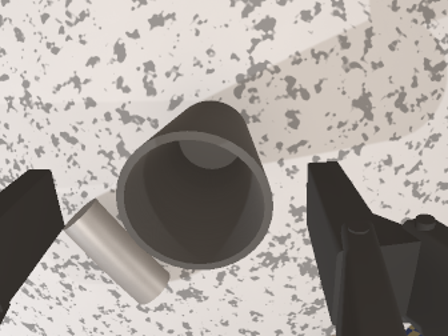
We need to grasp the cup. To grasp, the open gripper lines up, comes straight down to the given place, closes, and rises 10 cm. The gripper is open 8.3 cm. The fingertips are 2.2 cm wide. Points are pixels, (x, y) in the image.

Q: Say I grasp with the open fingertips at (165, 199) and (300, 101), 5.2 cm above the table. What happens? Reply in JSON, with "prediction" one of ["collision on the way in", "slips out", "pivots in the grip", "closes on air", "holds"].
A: {"prediction": "collision on the way in"}
